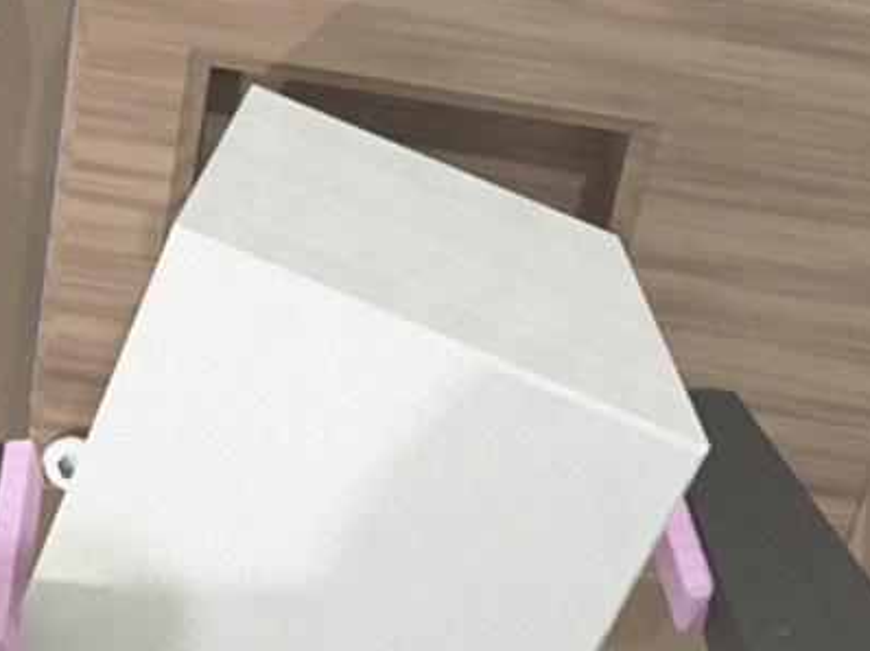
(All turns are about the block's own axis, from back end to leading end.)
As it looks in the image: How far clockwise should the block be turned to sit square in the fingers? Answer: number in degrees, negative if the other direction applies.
-26.6
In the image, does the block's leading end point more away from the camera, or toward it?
Away
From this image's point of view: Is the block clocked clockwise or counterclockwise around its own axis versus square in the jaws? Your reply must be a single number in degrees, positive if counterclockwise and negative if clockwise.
-26.6
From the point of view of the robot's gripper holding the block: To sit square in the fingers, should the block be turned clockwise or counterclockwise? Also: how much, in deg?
Counterclockwise, 26.6°
